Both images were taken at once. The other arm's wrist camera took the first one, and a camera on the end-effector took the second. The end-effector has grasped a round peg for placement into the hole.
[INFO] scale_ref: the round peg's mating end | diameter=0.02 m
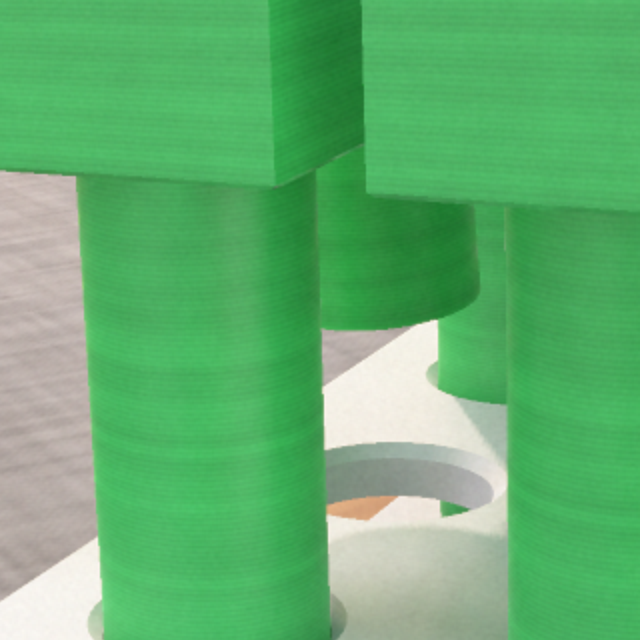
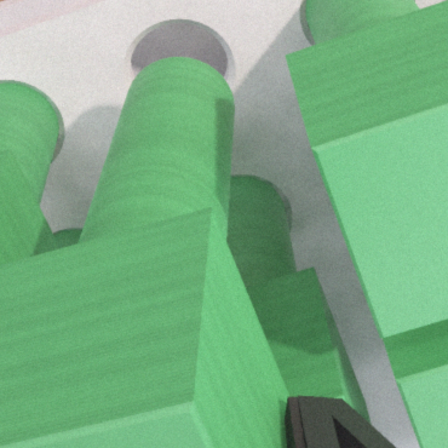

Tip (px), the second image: [180, 107]
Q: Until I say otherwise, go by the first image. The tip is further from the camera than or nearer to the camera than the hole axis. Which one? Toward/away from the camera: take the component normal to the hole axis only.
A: Further
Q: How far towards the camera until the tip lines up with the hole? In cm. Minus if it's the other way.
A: 0.1
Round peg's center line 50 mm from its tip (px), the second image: [148, 273]
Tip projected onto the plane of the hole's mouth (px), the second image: [179, 65]
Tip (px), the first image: [378, 295]
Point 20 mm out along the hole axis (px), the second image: [179, 116]
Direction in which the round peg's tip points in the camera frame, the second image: [0.08, -0.36, 0.93]
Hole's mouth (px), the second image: [179, 71]
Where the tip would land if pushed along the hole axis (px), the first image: [382, 476]
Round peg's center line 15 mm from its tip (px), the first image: [364, 151]
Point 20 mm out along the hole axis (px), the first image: [387, 290]
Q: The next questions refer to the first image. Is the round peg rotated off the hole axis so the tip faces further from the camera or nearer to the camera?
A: Further
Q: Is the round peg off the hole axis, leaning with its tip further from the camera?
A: Yes
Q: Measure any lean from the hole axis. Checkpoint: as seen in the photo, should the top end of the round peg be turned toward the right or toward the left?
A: right
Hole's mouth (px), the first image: [391, 479]
